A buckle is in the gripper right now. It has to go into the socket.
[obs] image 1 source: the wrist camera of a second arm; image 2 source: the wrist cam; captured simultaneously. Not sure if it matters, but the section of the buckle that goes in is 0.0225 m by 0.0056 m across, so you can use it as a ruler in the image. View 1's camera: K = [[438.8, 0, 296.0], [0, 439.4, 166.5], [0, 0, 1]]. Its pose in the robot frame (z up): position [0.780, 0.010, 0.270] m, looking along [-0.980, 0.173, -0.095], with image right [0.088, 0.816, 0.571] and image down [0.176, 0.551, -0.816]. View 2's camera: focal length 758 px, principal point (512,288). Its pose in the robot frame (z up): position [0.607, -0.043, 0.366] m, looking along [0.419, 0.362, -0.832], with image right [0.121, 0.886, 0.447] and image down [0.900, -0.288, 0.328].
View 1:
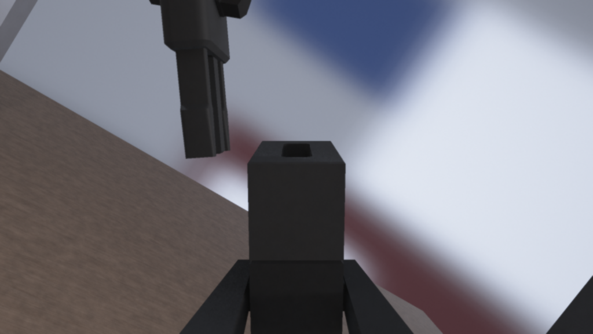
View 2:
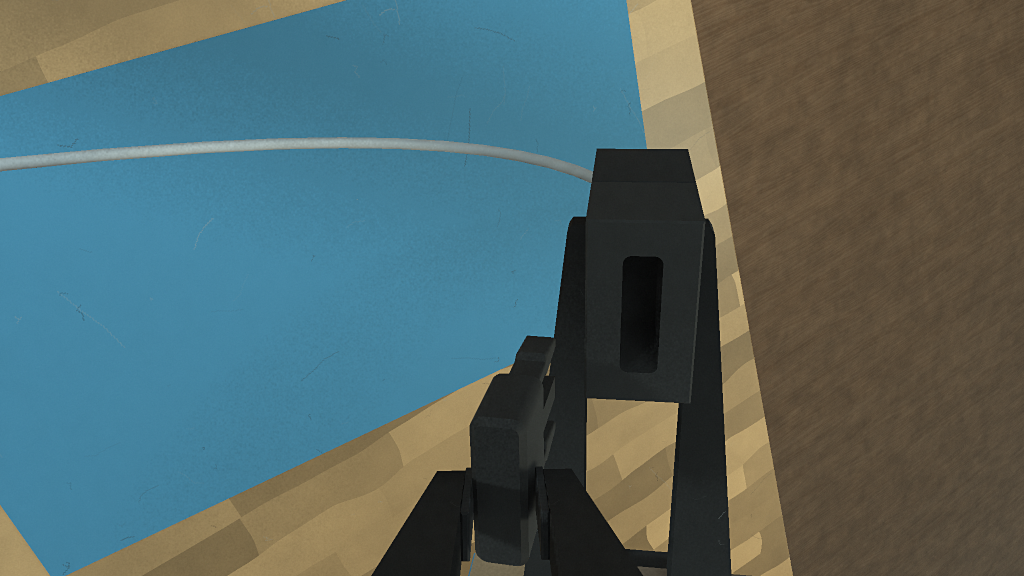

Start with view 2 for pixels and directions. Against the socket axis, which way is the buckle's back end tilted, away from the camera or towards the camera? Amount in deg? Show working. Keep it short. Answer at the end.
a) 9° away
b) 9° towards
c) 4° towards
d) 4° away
Leading end at (540,384)
30 mm back along its center line: (507,475)
If it were straight, that would be at (520,488)
The difference has a component of 10.6 px towards the camera
At about 4.98 px/mm, that's 10.6 / 4.98 = 2.1 mm
Its back end leans asin(2.1 / 30) = 4° that way, so its leading end points away from the camera
Answer: c

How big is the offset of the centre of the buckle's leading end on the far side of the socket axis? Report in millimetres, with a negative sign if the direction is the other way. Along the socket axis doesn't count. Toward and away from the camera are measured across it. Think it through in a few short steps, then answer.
View 2: leading end at (540,384), socket at (640,316)
View 1: leading end at (210,154), socket at (296,149)
Let g be the gap along the axis, d the offset away from view 2's camera, and s the offset to the right in view 2
s ≈ -17.2 mm
In view 2 it looks 12.7 mm out along the axis: 0.47 g + 0.88 d + 0.12 s = 12.7
In view 1 it looks -1.0 mm out along the axis: 0.99 g - 0.14 d - 0.01 s = -1.0
Solving: g = 1.1 mm, d = 16.2 mm
Answer: 16.2

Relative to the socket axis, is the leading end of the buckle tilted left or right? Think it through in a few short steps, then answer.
Leading end at (540,384)
30 mm back along its center line: (507,475)
If it were straight, that would be at (520,488)
The difference has a component of 14.3 px left
At about 6.34 px/mm, that's 14.3 / 6.34 = 2.3 mm
Its back end leans asin(2.3 / 30) = 4° that way, so its leading end points right
Answer: right
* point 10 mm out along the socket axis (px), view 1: (296,108)
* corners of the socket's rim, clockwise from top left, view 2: (623,255), (663,256), (657,373), (619,371)
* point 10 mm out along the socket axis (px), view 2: (641,344)
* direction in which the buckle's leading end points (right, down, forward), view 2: [0.21, -0.36, 0.91]
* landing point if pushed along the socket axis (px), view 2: (541,381)
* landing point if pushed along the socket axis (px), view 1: (210,159)

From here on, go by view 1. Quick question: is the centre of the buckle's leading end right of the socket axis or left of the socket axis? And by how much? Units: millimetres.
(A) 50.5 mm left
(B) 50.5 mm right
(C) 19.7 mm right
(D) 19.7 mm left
D

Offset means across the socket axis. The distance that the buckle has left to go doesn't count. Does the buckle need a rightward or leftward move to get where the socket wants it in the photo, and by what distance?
Rightward, 19.7 mm
